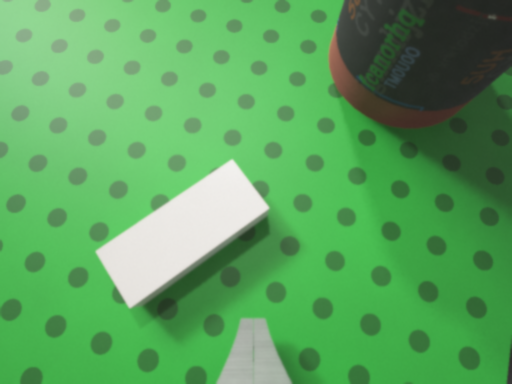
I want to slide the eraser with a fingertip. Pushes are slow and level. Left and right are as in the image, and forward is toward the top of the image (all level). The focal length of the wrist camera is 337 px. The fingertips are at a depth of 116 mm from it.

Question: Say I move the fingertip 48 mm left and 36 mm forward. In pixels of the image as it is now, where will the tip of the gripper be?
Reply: [123, 222]

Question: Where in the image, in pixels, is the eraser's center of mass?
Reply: [187, 232]

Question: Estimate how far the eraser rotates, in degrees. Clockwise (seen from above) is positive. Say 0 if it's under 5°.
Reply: 48

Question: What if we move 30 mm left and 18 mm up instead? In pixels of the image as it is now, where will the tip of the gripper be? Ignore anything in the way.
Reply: [151, 334]
